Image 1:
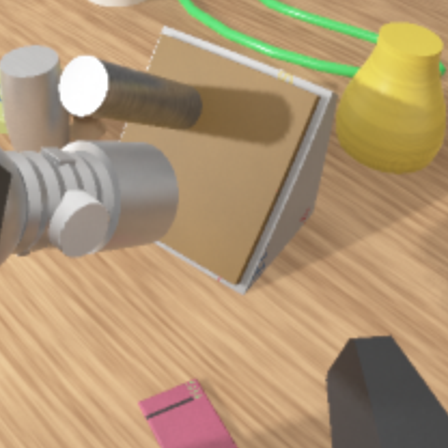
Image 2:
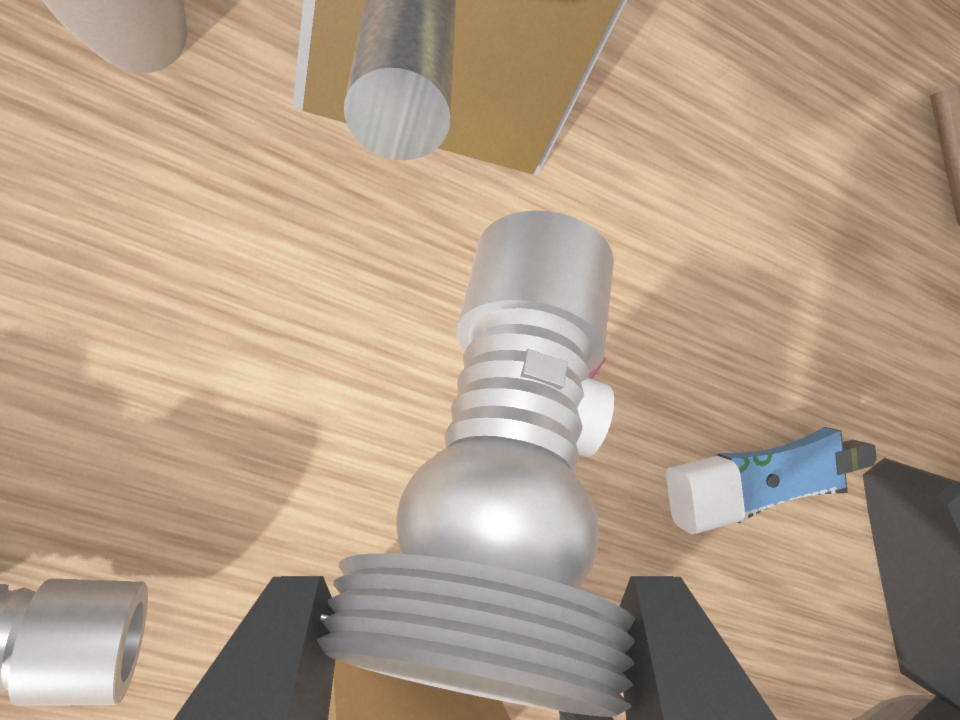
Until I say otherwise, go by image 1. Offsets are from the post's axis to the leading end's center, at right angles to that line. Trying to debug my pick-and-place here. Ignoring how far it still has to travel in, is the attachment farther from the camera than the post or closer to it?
Closer

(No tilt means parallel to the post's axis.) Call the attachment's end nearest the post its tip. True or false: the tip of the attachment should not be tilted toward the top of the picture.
True

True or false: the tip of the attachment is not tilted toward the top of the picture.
False

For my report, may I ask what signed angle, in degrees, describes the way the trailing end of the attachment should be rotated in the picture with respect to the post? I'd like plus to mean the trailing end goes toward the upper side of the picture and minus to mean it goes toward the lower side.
+4°

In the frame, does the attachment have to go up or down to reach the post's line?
It has to go up in the frame.

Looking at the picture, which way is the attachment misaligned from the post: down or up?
Down

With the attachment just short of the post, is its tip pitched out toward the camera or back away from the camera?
Out toward the camera
